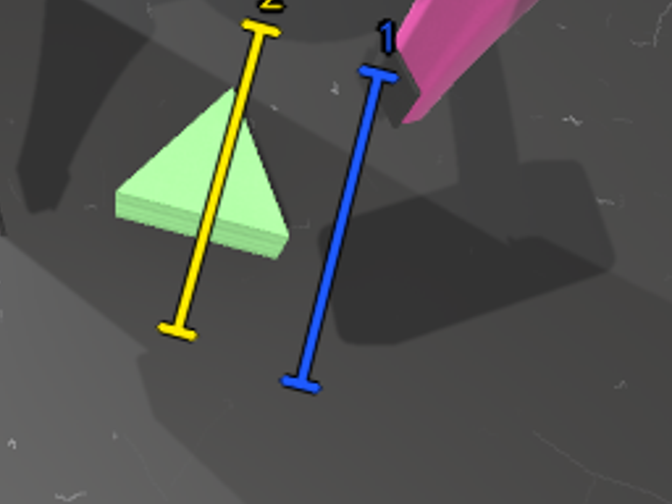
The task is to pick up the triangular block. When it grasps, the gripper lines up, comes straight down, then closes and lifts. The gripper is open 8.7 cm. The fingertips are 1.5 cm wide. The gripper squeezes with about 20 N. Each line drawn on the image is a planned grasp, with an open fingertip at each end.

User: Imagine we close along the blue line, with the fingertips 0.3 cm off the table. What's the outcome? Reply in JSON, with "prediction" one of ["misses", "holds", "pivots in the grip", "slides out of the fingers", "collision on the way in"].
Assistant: {"prediction": "misses"}
